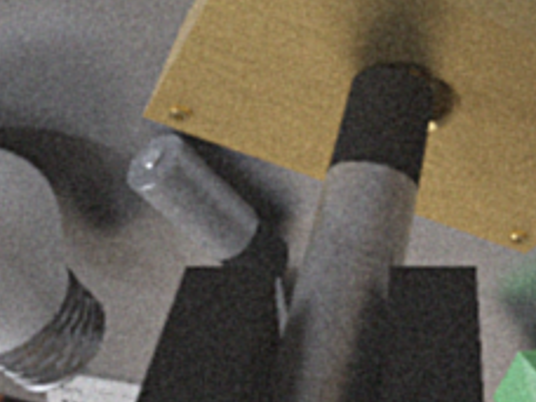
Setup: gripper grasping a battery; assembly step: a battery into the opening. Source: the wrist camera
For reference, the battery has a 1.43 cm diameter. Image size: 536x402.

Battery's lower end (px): (393, 90)
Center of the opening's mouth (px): (413, 102)
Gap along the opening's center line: 0.001 m
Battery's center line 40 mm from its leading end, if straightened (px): (360, 341)
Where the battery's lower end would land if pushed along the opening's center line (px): (393, 85)
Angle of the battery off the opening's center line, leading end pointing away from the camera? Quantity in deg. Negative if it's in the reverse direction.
-7
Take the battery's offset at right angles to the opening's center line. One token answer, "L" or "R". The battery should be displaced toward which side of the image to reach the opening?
R
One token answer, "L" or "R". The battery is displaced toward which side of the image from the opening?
L
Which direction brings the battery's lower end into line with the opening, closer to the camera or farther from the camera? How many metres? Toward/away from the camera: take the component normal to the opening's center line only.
Farther, 0.004 m
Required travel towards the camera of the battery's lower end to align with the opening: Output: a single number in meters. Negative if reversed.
-0.004
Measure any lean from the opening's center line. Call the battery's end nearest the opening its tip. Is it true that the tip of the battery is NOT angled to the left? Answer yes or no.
yes
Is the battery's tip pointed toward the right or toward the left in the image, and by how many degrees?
Toward the right, 5°
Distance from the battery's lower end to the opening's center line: 0.005 m
